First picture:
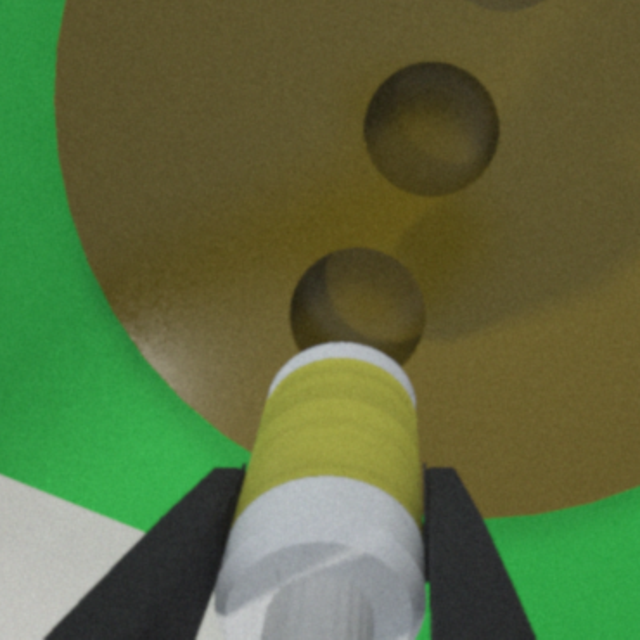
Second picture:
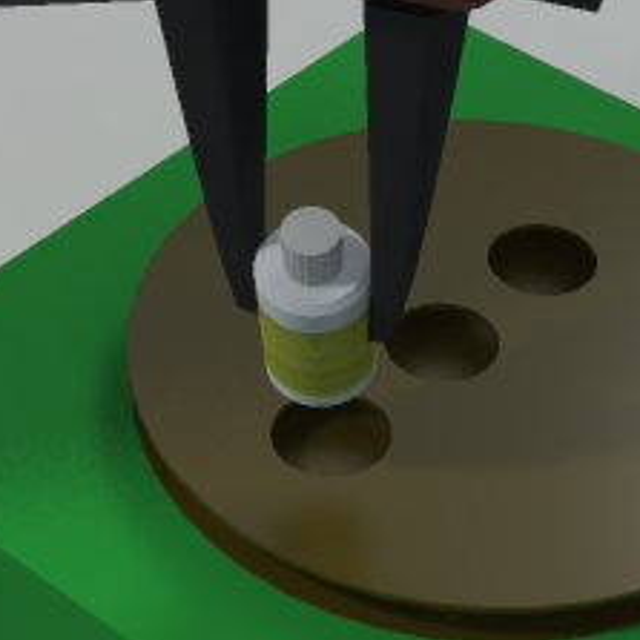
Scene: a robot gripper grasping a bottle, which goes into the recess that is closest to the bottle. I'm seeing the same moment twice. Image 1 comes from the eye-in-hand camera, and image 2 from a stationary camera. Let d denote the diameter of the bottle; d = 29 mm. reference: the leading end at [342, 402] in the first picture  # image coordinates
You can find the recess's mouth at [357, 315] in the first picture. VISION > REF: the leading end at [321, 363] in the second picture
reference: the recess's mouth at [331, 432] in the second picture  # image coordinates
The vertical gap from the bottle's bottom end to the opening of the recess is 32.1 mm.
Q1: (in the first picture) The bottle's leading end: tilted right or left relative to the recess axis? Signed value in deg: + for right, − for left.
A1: -5

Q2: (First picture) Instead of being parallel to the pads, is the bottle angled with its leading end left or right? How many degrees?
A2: left, 2 deg

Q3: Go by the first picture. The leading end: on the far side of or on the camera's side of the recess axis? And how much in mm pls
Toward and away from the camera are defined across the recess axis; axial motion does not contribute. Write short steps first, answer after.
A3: The first picture: leading end at [342, 402], recess at [357, 315]
The second picture: leading end at [321, 363], recess at [331, 432]
Let g be the gap along the axis, d the offset away from the first picture's camera, and s the offset to the right in the first picture
s ≈ 1.4 mm
In the first picture it looks 16.5 mm out along the axis: 0.31 g + 0.95 d - 0.01 s = 16.5
In the second picture it looks 18.0 mm out along the axis: 0.71 g - 0.6 d - 0.38 s = 18.0
Solving: g = 32.0 mm, d = 6.9 mm
=> far side, 6.9 mm

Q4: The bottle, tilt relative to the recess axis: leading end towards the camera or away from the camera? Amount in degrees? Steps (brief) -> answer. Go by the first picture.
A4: Leading end at [342, 402]
30 mm back along its center line: [328, 531]
If it were straight, that would be at [321, 490]
The difference has a component of 41.8 px away from the camera
At about 6.53 px/mm, that's 41.8 / 6.53 = 6.4 mm
Its back end leans asin(6.4 / 30) = 12° that way, so its leading end points towards the camera
=> towards, 12 deg
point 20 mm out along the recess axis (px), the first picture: [349, 345]
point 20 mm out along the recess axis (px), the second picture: [331, 380]
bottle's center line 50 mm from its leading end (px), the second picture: [312, 245]
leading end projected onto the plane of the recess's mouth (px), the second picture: [322, 449]
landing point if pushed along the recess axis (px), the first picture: [356, 343]

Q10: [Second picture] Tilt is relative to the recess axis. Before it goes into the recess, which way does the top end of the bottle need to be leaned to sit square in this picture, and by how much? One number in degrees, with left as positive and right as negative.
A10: -2°

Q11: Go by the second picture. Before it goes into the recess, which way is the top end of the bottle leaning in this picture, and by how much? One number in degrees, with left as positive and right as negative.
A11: 2°
